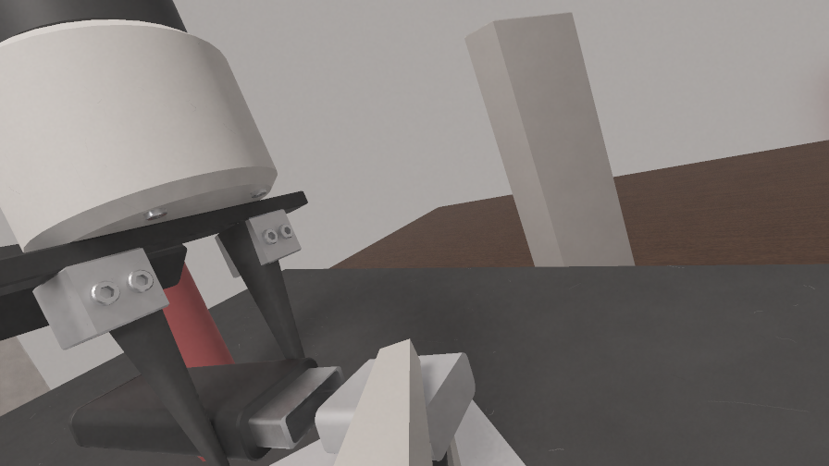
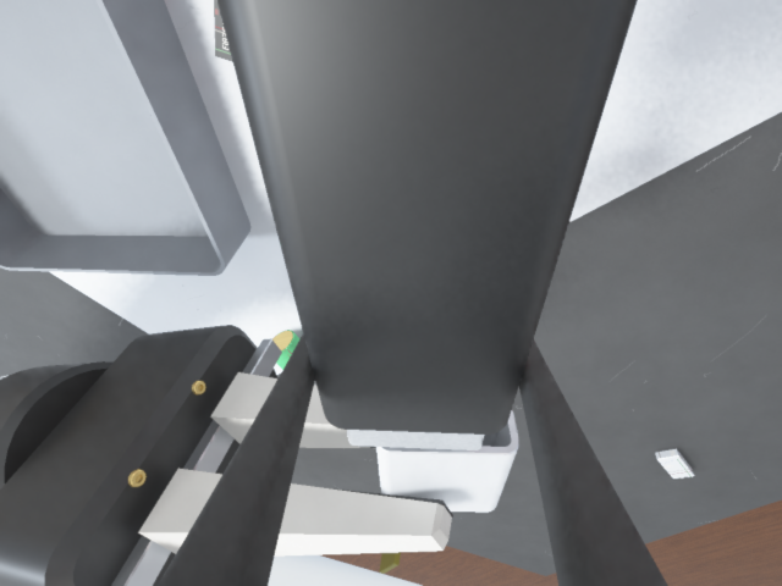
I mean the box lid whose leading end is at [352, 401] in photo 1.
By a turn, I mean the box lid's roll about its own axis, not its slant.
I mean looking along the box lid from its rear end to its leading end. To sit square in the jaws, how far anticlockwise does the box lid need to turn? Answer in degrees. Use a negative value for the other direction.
13

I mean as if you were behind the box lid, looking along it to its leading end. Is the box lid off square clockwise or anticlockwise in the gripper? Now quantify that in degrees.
Clockwise, 13 degrees

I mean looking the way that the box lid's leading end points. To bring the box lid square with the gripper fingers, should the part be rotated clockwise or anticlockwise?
Anticlockwise

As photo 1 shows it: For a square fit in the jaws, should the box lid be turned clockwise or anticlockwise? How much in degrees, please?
Anticlockwise, 13 degrees
